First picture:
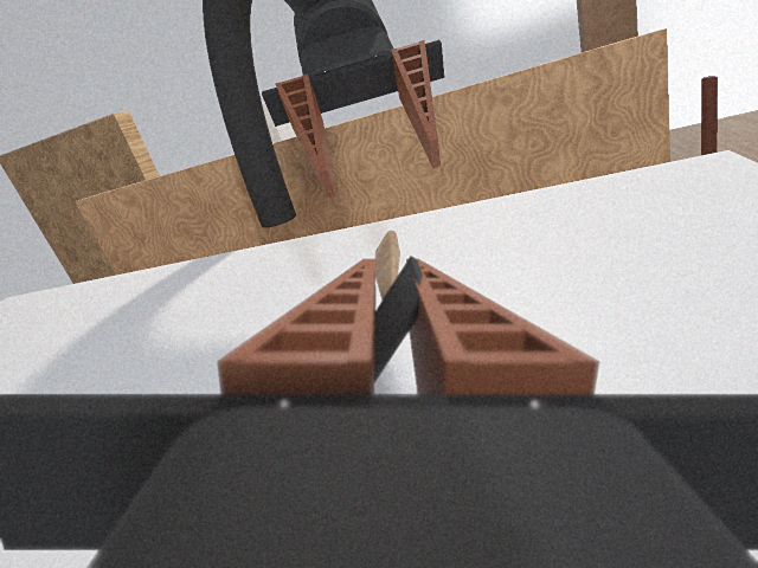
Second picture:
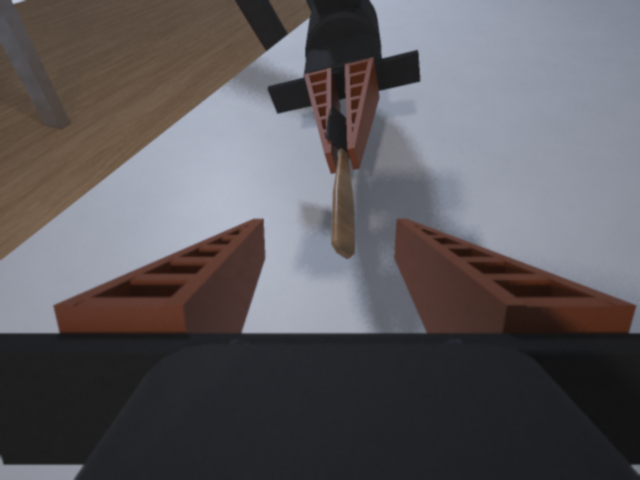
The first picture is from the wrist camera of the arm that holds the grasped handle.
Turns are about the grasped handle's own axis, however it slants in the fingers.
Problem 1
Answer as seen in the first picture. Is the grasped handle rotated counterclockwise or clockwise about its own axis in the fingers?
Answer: clockwise
